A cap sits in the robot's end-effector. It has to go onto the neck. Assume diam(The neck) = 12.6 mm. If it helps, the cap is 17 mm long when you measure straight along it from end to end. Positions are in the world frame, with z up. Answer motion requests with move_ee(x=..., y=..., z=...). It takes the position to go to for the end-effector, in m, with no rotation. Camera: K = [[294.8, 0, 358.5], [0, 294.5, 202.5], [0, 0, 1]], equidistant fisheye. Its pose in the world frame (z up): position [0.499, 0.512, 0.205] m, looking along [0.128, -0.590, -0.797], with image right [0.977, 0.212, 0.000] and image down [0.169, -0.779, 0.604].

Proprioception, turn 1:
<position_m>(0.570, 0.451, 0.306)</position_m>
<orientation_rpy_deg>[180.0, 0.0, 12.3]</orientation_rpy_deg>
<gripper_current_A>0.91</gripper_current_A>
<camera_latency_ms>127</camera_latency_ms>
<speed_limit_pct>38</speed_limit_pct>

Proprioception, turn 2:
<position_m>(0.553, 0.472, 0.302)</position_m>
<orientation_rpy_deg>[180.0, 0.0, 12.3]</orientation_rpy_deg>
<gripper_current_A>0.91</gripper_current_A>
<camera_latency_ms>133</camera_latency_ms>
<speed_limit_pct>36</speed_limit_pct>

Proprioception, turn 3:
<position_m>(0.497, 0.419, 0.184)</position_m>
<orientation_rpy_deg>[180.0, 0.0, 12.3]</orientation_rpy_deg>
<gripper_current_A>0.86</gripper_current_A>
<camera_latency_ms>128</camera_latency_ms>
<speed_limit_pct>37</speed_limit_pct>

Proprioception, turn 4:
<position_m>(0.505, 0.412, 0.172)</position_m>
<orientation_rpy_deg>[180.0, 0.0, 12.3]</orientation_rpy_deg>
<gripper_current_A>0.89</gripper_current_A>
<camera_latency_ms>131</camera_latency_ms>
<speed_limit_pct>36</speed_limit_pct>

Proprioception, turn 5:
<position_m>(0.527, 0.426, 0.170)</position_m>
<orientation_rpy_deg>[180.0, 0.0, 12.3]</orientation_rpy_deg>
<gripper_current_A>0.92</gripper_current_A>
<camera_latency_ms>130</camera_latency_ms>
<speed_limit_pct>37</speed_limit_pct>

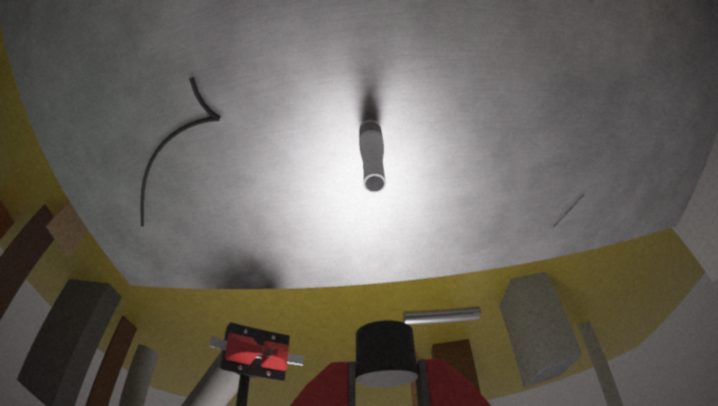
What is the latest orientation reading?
[180.0, 0.0, 12.3]
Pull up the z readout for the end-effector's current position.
0.170
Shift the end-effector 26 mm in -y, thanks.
move_ee(x=0.527, y=0.400, z=0.170)
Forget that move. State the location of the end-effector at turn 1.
(0.570, 0.451, 0.306)
